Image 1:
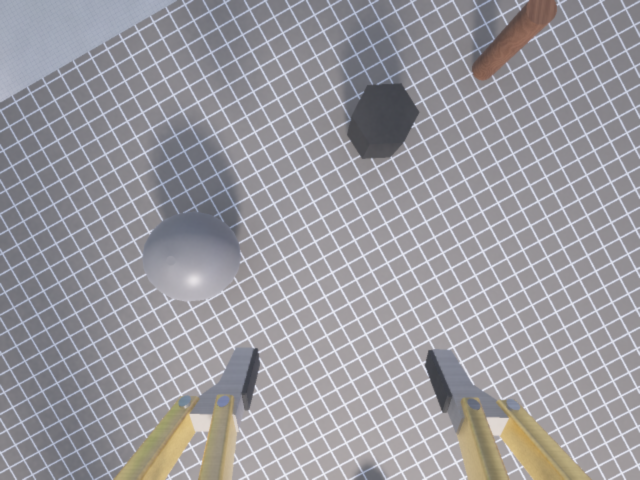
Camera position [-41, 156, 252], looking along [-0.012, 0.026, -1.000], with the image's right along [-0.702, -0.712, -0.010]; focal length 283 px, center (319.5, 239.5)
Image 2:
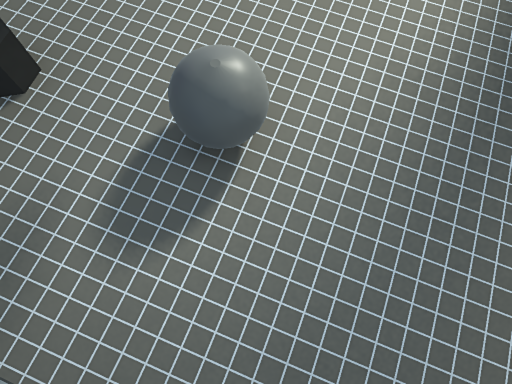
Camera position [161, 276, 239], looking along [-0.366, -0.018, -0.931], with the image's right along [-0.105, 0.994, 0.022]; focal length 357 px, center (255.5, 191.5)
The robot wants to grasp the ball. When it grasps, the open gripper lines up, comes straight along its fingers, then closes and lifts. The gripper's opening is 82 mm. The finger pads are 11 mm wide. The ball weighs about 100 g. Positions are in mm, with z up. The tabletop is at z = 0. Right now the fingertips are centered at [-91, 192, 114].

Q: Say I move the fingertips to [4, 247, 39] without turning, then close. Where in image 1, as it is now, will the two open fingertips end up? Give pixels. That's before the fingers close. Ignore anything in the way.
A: [141, 274] and [249, 275]

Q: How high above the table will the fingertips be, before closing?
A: 39 mm

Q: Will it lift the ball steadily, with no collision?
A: Yes

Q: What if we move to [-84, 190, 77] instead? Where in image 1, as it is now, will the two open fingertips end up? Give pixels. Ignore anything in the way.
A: [267, 318] and [399, 319]

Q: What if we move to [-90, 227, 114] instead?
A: [208, 401] and [373, 403]

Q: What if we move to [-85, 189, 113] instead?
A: [255, 342] and [421, 343]
